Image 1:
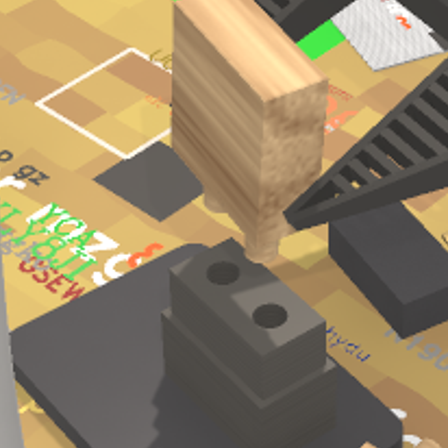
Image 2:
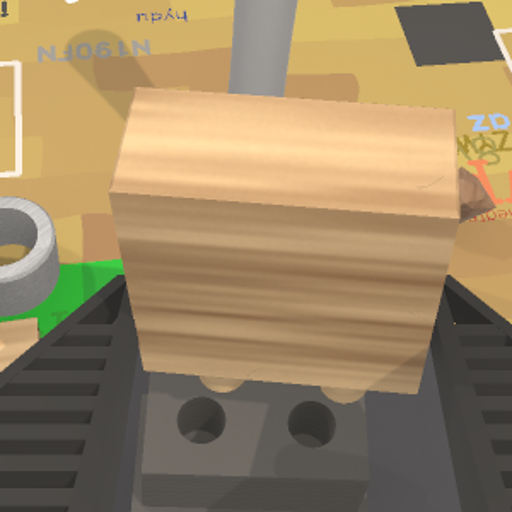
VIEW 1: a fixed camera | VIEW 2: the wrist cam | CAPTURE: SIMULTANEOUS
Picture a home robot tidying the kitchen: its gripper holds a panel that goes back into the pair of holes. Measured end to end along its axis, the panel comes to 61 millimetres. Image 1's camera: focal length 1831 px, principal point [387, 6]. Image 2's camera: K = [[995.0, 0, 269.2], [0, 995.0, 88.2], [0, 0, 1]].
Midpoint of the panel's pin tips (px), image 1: [240, 227]
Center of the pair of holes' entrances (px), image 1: [246, 294]
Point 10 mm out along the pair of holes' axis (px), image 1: [245, 265]
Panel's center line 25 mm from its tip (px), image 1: [243, 154]
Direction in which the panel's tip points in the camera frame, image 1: [-0.08, 0.79, 0.60]
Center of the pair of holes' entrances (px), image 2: [256, 421]
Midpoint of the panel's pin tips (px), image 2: [283, 375]
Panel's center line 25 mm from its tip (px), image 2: [284, 299]
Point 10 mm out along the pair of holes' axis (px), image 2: [260, 397]
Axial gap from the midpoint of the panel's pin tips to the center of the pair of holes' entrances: 20 mm
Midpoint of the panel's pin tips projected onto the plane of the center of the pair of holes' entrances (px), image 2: [273, 426]
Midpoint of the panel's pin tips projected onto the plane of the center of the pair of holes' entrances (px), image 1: [241, 286]
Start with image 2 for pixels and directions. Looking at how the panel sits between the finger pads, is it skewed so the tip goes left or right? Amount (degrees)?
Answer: 0°
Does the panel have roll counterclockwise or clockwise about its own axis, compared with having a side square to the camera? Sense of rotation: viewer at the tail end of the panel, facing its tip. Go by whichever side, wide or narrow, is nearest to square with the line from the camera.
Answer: Clockwise
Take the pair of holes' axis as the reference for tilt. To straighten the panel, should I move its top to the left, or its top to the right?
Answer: Top to the right
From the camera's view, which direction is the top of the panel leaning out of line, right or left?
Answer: Left
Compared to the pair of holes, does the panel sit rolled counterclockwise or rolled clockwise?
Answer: Clockwise
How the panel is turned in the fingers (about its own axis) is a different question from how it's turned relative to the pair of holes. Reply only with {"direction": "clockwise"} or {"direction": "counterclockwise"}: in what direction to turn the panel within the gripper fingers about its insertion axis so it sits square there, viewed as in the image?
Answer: {"direction": "counterclockwise"}
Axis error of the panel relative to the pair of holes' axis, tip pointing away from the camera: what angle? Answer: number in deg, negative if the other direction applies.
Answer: +1
